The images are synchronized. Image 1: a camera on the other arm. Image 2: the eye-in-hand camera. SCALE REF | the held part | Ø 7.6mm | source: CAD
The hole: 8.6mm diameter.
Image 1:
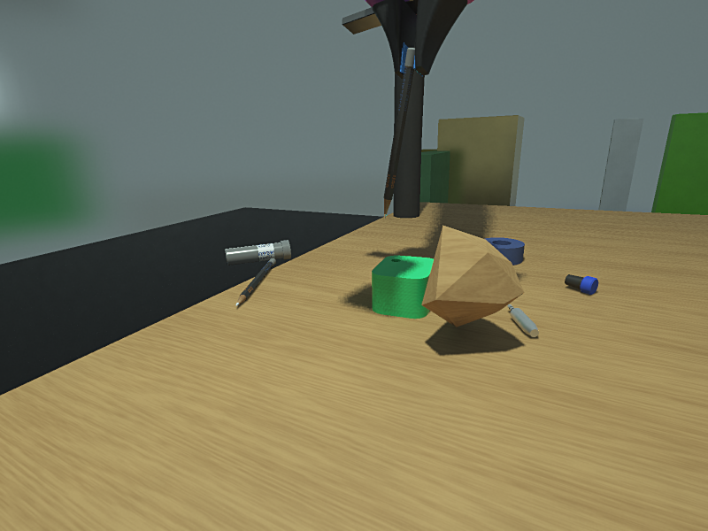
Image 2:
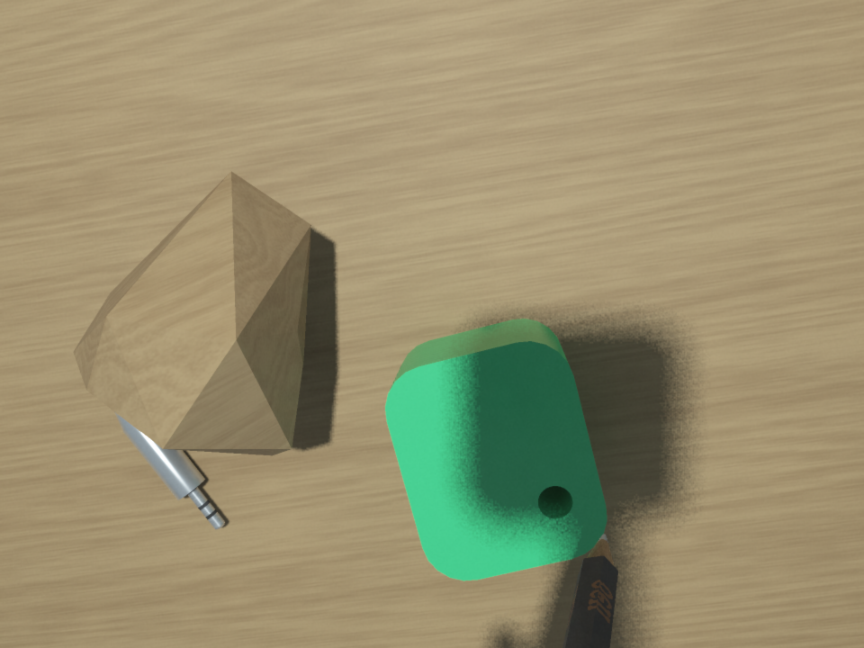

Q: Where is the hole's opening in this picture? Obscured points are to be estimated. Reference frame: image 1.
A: [396, 260]

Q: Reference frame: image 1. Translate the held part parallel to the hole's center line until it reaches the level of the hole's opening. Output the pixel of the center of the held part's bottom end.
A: [384, 261]

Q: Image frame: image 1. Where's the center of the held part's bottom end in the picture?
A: [384, 218]

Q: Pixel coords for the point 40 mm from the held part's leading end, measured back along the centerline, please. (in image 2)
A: [587, 635]

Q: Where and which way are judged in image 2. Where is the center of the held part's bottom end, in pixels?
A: [604, 535]

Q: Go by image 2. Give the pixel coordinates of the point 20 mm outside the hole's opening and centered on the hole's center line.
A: [561, 534]

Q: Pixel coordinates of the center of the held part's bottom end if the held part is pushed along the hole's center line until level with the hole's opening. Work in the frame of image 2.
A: [583, 472]

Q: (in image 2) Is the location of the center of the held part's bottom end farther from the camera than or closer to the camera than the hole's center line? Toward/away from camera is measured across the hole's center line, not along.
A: closer

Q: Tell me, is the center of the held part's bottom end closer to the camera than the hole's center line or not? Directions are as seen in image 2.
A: yes

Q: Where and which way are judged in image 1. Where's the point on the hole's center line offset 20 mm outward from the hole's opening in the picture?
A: [396, 238]

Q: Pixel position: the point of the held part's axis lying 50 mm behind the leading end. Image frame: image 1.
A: [394, 159]

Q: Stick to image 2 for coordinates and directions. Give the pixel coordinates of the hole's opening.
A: [555, 502]

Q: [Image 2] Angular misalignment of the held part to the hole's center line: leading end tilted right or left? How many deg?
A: right, 11 degrees
